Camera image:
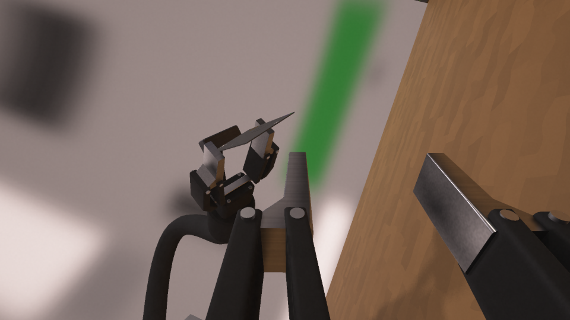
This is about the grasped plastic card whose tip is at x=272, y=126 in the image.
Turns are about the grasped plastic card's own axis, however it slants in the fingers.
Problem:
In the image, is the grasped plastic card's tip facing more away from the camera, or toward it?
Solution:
toward
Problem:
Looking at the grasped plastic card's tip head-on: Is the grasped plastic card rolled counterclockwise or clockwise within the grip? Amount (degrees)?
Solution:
counterclockwise, 5.2°
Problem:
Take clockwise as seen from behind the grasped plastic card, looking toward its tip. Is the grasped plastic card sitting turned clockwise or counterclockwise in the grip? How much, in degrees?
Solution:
clockwise, 5.2°
